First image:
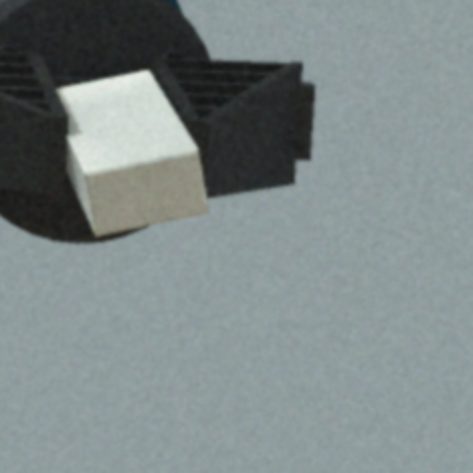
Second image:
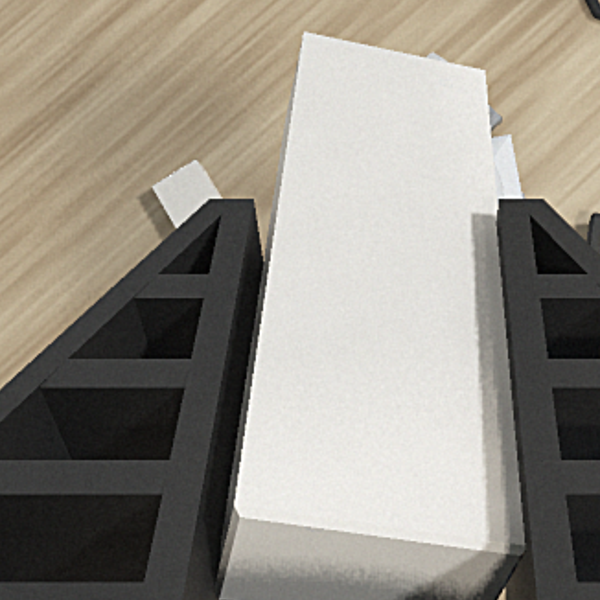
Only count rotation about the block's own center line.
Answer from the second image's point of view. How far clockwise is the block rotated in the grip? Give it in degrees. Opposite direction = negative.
14
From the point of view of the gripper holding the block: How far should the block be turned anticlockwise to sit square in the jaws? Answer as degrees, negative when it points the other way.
14
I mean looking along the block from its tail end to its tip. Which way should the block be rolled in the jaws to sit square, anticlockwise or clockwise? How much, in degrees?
Anticlockwise, 14°
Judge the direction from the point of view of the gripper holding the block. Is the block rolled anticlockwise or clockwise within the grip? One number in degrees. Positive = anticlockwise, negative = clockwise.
-14
